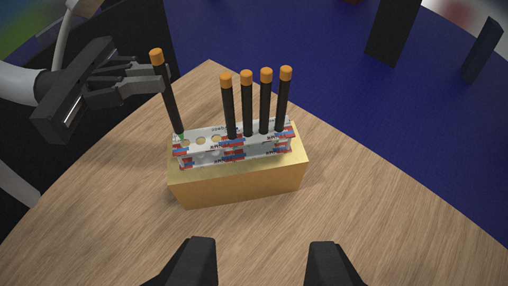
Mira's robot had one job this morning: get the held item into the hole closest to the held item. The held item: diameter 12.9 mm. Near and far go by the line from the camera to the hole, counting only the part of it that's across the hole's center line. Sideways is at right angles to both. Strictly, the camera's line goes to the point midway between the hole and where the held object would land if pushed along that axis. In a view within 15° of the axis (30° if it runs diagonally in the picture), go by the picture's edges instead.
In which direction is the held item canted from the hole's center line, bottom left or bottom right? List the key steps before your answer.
Bottom at (183, 142)
50 mm back along its center line: (174, 116)
If it were straight, that would be at (173, 117)
The difference has a component of 1.2 px right
At about 0.83 px/mm, that's 1.2 / 0.83 = 1.4 mm
Its rear end leans asin(1.4 / 50) = 2° that way, so its bottom points left
Answer: left
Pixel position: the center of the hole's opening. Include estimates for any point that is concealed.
(184, 143)
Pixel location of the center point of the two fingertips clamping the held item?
(165, 77)
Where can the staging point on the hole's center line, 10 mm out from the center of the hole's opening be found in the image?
(183, 138)
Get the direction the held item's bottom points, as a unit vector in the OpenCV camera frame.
[-0.03, 0.61, 0.79]
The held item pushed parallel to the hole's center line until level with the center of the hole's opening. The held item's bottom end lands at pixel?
(183, 143)
